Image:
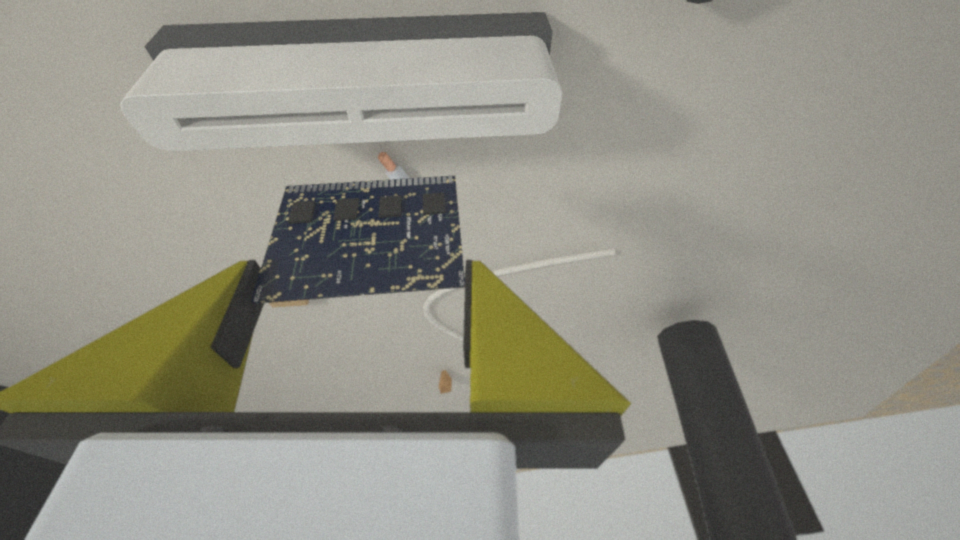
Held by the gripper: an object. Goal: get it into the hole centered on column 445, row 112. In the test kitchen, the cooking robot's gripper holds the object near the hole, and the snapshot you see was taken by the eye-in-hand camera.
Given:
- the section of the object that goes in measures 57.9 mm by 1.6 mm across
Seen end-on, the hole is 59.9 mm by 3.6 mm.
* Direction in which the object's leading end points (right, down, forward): [-0.10, -0.77, 0.63]
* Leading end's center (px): (372, 181)
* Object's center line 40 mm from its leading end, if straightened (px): (360, 275)
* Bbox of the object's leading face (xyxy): [288, 175, 453, 188]
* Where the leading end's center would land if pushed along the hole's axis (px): (377, 138)

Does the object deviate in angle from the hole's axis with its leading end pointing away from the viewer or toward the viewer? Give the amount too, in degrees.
Away, 2 degrees

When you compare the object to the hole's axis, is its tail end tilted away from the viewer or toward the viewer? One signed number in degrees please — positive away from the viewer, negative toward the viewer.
-2
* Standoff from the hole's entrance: 24.9 mm

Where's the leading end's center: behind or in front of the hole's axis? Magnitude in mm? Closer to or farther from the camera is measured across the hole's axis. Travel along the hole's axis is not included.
Behind, 14.2 mm

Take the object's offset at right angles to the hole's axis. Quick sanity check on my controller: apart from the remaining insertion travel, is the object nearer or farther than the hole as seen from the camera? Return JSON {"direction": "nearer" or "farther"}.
{"direction": "farther"}
